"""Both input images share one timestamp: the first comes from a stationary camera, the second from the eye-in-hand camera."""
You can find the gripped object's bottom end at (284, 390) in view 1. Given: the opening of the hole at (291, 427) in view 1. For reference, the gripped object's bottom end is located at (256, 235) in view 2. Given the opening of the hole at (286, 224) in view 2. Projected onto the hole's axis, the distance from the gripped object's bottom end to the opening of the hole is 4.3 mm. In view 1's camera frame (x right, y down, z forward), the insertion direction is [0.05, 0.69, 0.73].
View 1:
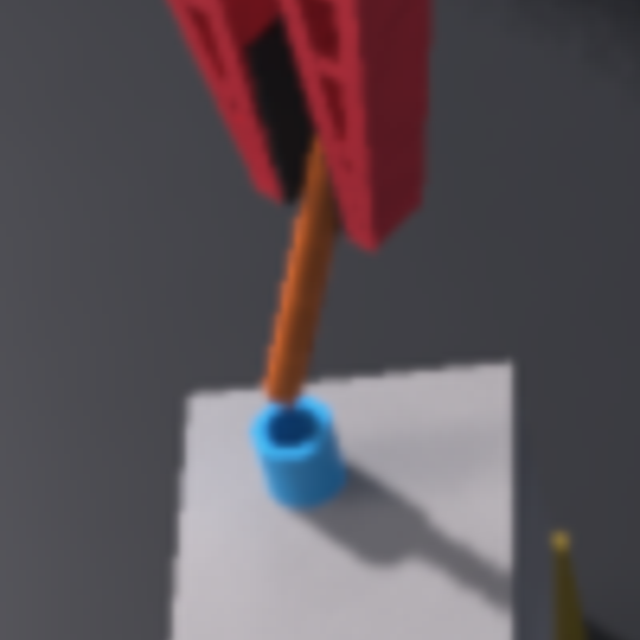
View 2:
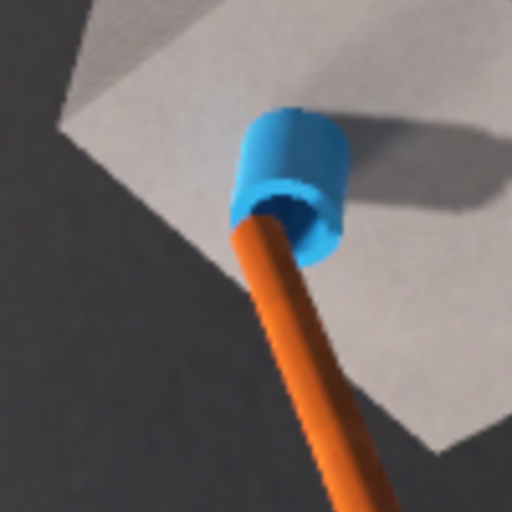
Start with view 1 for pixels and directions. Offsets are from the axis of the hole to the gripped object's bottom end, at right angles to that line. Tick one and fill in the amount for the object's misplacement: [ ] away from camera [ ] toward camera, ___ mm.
Away from camera, 3.2 mm
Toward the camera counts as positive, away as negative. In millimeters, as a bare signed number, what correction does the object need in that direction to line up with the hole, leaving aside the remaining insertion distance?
3.2
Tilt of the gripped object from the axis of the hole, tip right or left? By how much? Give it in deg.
12° left
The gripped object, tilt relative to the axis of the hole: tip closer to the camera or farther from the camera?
farther
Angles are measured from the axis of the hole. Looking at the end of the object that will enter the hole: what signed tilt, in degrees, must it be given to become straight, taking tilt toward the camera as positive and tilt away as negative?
17°
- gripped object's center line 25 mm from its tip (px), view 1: (301, 307)
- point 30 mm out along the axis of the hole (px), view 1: (250, 288)
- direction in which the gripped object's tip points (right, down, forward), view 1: [-0.26, 0.51, 0.82]
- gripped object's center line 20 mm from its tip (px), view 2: (311, 368)
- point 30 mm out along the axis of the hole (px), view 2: (253, 438)
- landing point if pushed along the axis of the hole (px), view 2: (261, 207)
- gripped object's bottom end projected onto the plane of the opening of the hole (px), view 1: (289, 410)
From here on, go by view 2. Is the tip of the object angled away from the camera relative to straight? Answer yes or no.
yes
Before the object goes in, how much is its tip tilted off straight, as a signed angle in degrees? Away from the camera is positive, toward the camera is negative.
+5°
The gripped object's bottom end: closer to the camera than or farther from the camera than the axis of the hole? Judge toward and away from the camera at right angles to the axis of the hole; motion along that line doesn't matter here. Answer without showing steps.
closer
